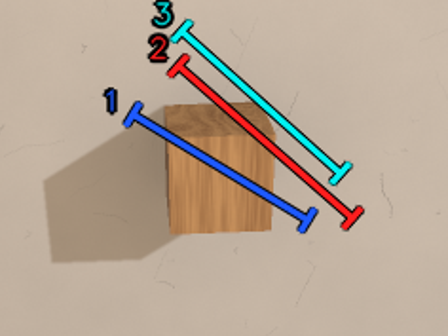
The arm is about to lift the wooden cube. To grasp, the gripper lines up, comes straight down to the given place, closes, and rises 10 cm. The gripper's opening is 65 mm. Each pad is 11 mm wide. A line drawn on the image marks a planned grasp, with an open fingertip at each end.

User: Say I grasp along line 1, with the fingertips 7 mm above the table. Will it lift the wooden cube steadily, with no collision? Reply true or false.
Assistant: true
